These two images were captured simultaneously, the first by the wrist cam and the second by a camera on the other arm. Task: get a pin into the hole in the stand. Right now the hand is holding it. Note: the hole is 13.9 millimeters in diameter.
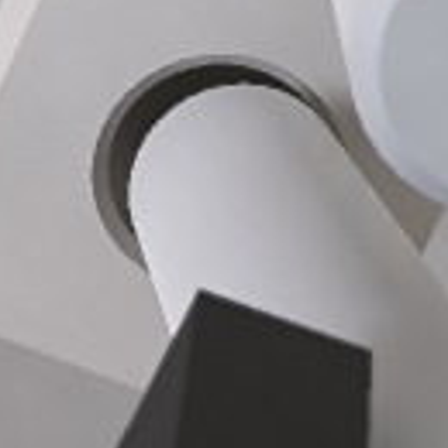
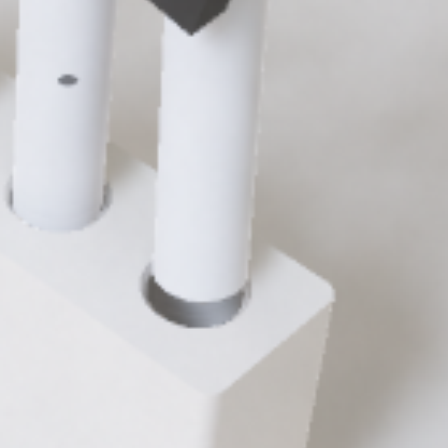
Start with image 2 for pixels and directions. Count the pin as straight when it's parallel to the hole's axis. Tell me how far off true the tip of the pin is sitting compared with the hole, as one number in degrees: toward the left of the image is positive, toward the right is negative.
-3°
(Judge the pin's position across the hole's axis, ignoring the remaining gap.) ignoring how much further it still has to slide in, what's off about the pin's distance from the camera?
it's too far
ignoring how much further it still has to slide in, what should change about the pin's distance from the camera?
make it closer
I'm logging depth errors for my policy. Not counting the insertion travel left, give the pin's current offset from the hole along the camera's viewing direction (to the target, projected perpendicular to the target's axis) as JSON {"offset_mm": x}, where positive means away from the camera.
{"offset_mm": 0.8}
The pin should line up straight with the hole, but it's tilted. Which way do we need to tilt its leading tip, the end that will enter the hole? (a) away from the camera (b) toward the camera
a
